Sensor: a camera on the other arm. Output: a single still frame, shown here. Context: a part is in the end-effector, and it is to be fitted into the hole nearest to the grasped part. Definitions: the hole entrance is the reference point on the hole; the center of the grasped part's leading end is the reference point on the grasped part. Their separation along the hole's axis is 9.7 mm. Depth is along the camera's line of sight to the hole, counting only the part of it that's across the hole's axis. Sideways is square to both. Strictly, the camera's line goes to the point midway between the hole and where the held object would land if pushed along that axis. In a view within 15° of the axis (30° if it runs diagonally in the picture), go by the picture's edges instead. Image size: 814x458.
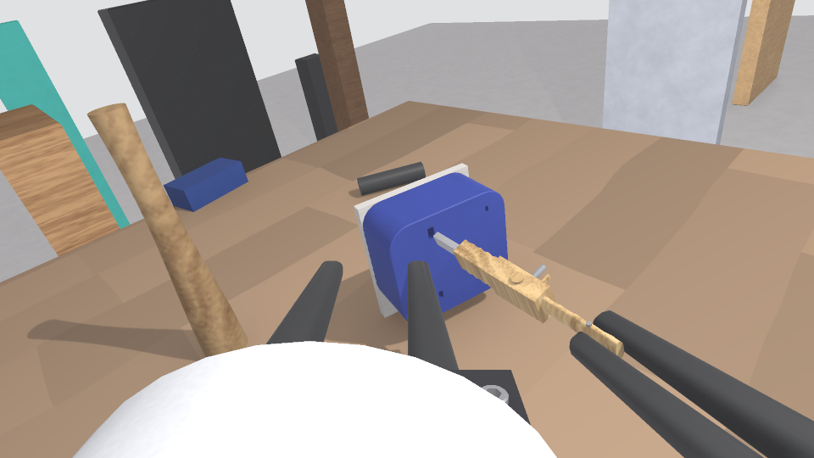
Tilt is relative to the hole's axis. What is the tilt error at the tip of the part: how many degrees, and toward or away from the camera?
3° toward the camera

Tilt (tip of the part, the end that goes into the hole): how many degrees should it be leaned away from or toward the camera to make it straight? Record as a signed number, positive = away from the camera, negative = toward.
3°

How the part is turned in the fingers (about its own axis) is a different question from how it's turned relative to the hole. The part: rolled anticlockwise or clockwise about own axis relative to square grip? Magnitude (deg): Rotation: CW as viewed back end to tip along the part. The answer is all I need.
anticlockwise, 4 deg

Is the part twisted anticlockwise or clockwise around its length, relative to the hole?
anticlockwise

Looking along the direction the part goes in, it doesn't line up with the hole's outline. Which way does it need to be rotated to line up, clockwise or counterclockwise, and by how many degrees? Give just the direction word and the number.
clockwise 18

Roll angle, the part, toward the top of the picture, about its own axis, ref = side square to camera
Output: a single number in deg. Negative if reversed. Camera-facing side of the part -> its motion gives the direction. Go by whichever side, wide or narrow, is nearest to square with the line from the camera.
22

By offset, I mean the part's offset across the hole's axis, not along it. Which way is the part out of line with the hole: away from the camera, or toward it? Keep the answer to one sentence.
It is out of line toward the camera.

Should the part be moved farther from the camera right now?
Yes

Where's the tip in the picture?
(437, 238)

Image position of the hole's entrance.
(431, 233)

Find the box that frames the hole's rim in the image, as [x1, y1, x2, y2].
[427, 226, 435, 240]

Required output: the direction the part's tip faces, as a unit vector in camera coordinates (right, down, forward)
[-0.55, -0.36, 0.75]

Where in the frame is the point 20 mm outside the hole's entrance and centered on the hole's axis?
(457, 253)

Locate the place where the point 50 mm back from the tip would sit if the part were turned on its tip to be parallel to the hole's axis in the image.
(519, 300)

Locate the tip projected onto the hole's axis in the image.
(443, 242)

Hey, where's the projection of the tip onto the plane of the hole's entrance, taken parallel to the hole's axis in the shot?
(425, 228)
